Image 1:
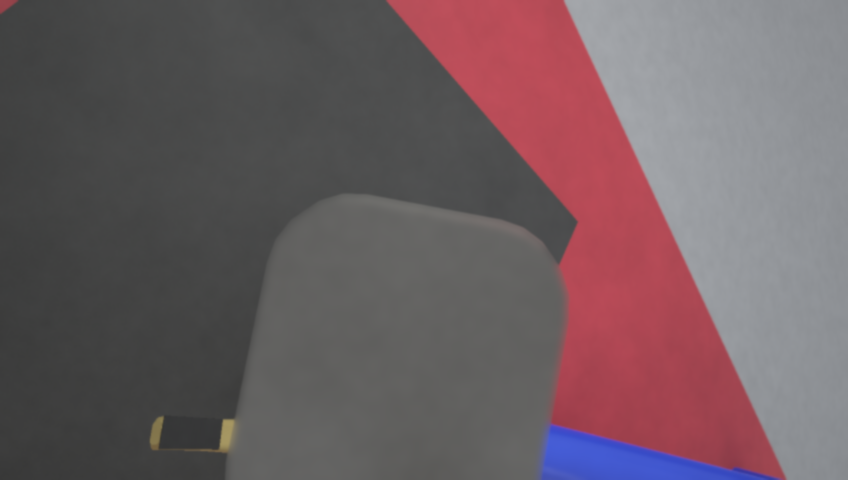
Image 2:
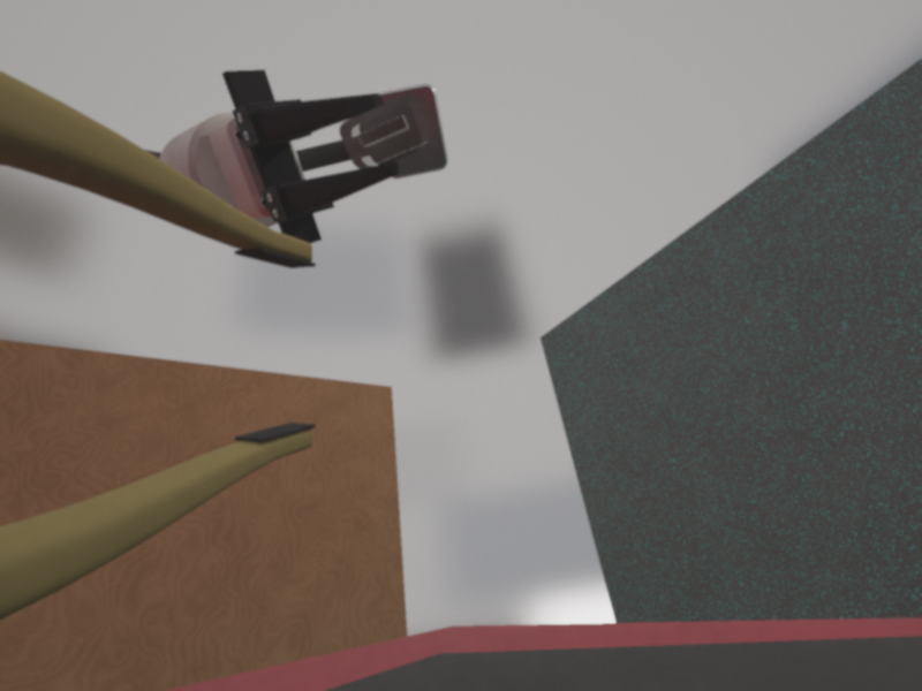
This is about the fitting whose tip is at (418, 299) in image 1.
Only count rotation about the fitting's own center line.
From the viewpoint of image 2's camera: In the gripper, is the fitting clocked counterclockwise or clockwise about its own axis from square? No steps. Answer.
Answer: Counterclockwise

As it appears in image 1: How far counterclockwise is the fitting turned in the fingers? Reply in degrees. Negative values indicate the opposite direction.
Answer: -10

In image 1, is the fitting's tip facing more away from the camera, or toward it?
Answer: Away
